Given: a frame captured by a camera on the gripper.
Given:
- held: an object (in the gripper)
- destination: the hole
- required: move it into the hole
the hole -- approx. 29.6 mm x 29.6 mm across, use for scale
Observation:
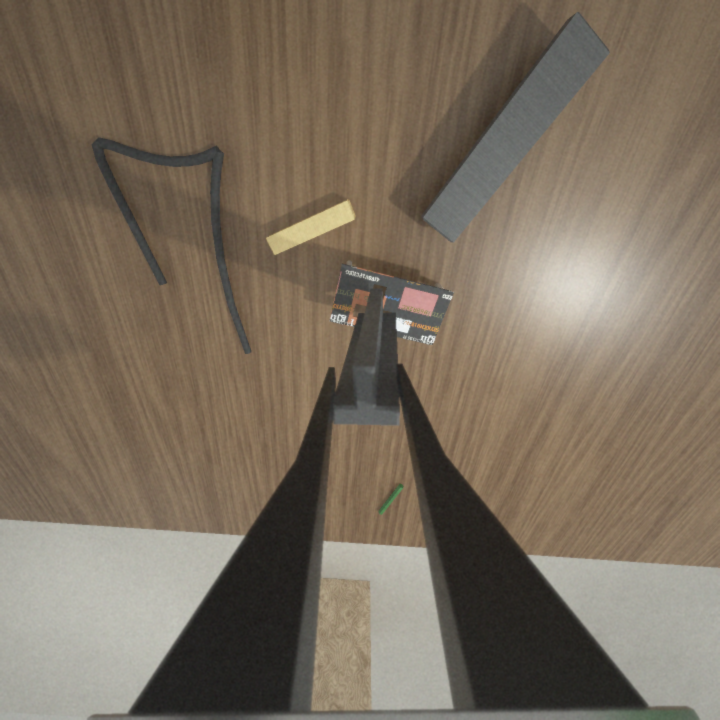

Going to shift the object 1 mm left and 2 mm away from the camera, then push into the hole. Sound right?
Not yet. Tilt the object's tail end 4° right and 4° away from the camera, pivoting on its tip. Twist it 17° clockwise, as seen from its tail end. Then make that move, and slide it straight in.
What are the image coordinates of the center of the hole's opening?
(375, 303)
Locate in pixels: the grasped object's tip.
(377, 306)
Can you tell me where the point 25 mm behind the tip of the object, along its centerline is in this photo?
(375, 317)
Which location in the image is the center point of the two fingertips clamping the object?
(365, 372)
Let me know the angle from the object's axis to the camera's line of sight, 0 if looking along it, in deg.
17°
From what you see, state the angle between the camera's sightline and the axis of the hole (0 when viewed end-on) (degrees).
20°
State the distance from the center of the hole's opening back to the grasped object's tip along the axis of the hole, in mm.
11 mm
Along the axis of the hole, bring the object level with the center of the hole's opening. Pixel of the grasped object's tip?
(376, 301)
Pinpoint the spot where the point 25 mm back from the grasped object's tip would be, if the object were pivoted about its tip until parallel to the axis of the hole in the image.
(378, 319)
